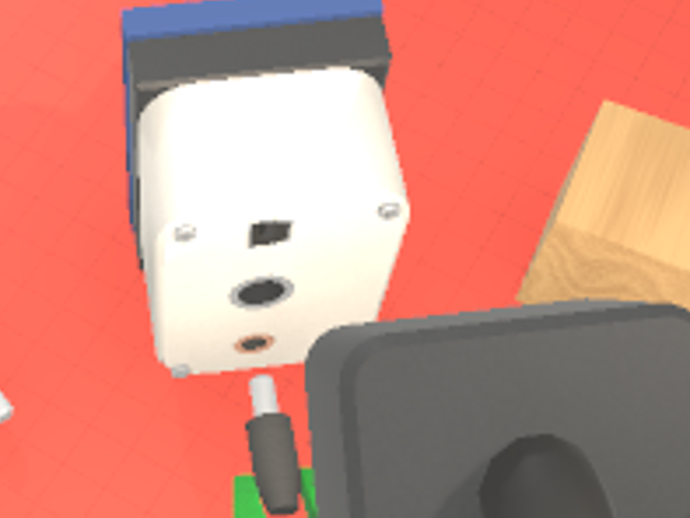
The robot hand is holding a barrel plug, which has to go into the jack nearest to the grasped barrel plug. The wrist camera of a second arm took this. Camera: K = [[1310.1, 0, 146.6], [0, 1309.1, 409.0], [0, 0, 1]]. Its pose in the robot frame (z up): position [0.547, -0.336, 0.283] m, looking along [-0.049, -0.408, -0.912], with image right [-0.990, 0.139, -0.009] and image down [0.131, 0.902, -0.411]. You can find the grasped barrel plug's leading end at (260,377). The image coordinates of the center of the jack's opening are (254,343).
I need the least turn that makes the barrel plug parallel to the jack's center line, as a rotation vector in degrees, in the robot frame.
[0, 0, 0]

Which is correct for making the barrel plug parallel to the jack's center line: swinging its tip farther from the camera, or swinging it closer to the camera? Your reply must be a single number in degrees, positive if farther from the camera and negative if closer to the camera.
0

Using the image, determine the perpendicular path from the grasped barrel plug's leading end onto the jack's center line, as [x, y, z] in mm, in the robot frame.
[0.1, 0.0, -0.1]

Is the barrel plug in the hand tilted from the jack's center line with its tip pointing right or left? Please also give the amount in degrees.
0 degrees

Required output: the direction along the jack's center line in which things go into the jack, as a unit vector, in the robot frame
[-0.02, -1.00, 0.00]

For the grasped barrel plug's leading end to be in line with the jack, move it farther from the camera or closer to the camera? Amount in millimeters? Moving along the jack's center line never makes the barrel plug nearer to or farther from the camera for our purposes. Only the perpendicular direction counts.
0.1 mm farther

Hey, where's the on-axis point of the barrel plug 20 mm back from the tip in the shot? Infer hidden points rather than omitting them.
(274,459)

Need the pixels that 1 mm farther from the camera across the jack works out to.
1.9

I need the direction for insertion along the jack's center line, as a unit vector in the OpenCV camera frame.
[-0.12, -0.90, 0.41]

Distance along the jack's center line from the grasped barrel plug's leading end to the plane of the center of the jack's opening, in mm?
8.8 mm

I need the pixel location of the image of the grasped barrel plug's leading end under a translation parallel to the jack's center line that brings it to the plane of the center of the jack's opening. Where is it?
(254,343)
